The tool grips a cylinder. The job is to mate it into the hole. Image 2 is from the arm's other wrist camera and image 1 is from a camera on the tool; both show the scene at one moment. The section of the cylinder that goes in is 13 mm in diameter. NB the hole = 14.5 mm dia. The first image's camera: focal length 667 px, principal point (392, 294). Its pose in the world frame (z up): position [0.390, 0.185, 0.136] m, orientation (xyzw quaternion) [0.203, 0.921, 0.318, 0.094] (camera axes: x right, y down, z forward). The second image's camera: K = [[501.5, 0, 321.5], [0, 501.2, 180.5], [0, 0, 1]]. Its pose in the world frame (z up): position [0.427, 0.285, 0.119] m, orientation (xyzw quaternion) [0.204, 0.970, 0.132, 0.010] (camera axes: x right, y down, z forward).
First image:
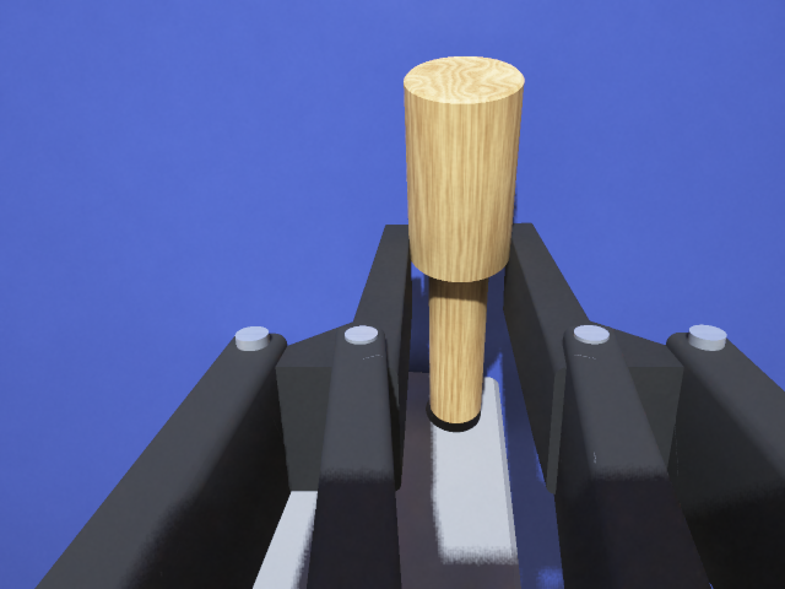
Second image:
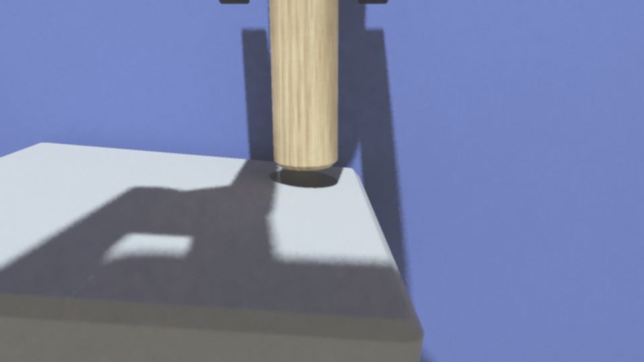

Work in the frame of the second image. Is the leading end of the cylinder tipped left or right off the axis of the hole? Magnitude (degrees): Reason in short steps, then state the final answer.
Leading end at (305, 164)
20 mm back along its center line: (304, 64)
If it were straight, that would be at (314, 64)
The difference has a component of 9.9 px left
At about 5.15 px/mm, that's 9.9 / 5.15 = 1.9 mm
Its back end leans asin(1.9 / 20) = 5° that way, so its leading end points right
Final answer: right, 5°
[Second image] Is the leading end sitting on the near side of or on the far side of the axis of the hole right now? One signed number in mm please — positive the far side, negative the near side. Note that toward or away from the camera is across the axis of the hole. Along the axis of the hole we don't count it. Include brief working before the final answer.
The second image: leading end at (305, 164), hole at (303, 178)
The first image: leading end at (455, 406), hole at (453, 410)
Let g be the gap along the axis, d the offset away from the second image's camera, and s the offset to the right in the second image
s ≈ 0.2 mm
In the second image it looks 2.9 mm out along the axis: 0.97 g + 0.25 d = 2.9
In the first image it looks 1.2 mm out along the axis: 0.67 g + 0.74 d + 0.1 s = 1.2
Solving: g = 3.4 mm, d = -1.5 mm
Final answer: -1.5
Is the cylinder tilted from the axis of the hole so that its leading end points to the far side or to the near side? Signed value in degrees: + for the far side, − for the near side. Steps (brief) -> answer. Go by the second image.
If it were straight, the cylinder would be seen about 77° from end-on
It's seen about 76° from end-on
Its back end leans 77 - 76 = 1° to the near side, so its leading end points to the far side
Final answer: 1
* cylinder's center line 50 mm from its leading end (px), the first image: (459, 246)
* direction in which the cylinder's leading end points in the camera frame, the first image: [0.04, 0.78, 0.63]
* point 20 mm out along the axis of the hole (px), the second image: (312, 81)
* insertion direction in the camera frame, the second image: [-0.09, 0.96, 0.26]
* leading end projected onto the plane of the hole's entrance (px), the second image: (304, 180)
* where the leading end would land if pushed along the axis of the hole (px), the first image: (453, 415)
